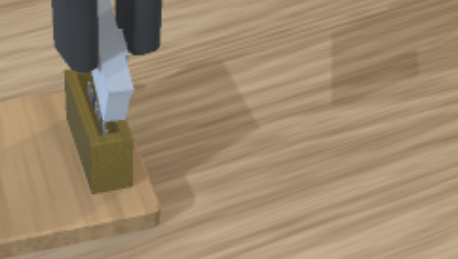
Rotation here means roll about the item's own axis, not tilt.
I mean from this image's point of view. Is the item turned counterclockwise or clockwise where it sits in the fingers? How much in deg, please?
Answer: 14° clockwise

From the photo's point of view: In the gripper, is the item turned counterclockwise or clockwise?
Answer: Clockwise

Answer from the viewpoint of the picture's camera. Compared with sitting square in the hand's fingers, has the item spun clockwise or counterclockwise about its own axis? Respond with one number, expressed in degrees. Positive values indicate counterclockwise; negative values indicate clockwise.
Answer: -14

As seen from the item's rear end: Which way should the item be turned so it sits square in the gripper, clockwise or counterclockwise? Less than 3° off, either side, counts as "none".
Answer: Counterclockwise
